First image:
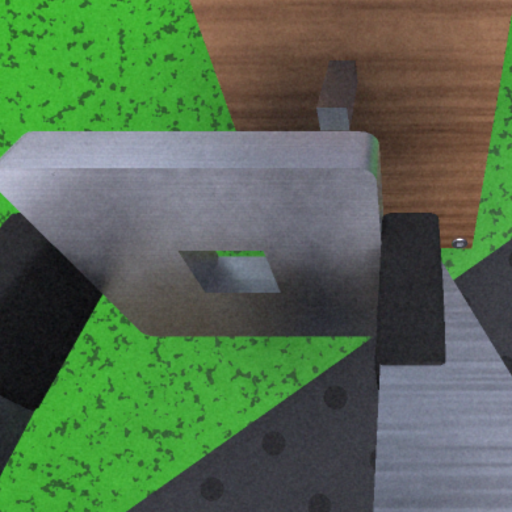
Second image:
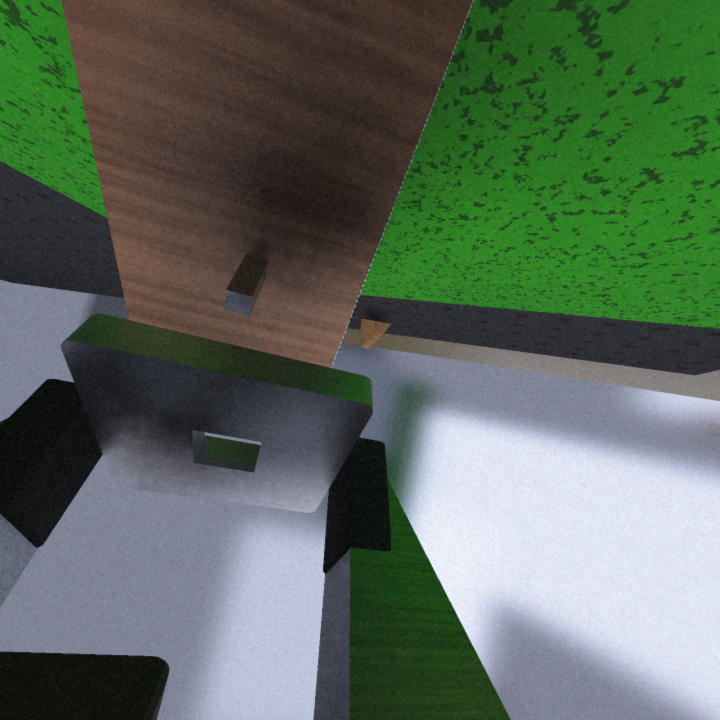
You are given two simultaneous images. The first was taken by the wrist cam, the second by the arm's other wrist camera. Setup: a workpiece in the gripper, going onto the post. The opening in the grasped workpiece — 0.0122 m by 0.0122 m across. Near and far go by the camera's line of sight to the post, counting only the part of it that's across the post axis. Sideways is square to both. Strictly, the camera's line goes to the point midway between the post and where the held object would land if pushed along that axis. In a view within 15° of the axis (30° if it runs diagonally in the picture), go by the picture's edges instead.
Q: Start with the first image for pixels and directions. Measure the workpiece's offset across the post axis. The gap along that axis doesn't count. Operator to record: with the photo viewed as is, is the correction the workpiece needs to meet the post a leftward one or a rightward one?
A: Rightward
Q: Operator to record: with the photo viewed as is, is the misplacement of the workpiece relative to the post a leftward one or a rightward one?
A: Leftward
